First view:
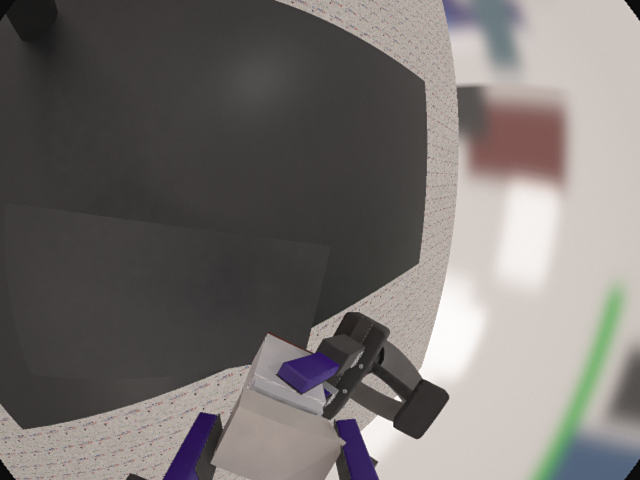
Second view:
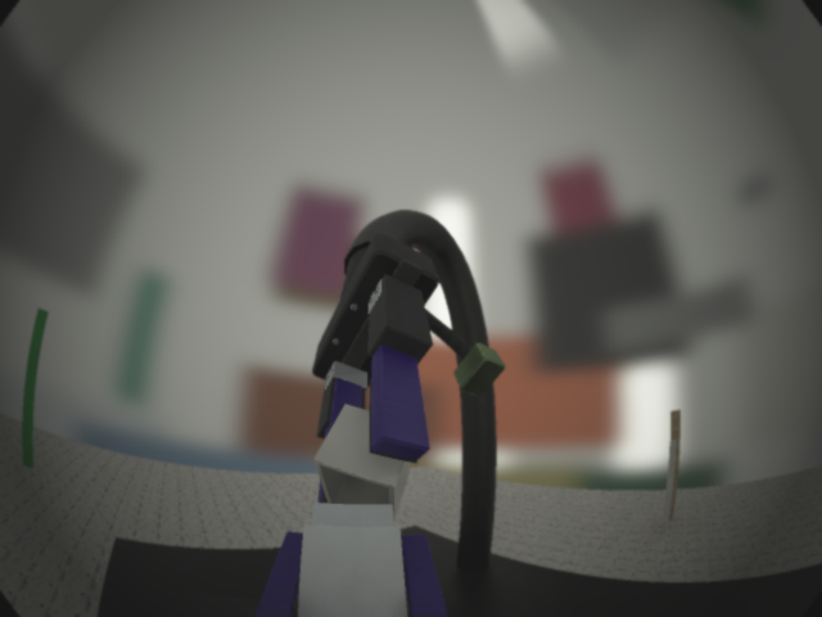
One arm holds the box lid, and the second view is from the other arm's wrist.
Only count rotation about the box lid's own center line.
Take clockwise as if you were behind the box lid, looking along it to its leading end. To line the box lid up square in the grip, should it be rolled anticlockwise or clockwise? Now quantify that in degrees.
25° anticlockwise
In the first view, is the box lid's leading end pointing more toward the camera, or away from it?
Away
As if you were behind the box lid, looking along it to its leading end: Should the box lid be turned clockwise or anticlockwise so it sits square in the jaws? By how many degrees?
25° anticlockwise
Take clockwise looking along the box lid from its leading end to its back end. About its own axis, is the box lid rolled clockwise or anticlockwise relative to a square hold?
Anticlockwise
